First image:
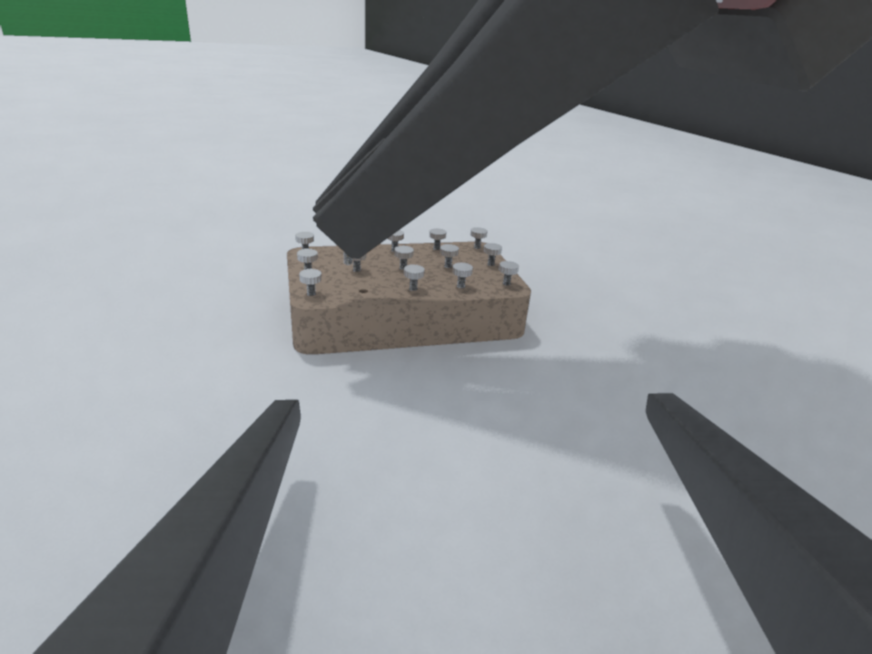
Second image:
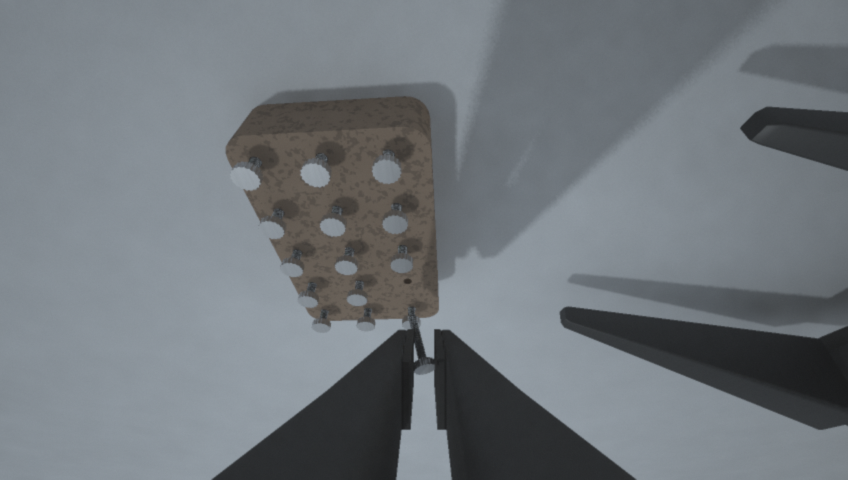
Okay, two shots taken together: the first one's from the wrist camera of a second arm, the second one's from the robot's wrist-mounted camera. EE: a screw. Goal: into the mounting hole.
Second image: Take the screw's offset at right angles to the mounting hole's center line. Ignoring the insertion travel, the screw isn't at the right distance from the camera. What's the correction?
Bring it closer to the camera.
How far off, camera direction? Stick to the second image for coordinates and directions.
5.2 mm too far from the camera.
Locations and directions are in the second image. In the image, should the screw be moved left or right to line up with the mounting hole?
Left
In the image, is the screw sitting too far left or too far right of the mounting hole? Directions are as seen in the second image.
Right
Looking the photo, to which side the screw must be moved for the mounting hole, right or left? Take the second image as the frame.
Left
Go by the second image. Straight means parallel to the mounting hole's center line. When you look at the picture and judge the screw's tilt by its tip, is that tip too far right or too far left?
The tip is too far left.
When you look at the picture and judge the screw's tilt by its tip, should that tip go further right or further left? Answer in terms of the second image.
The tip should go further right.
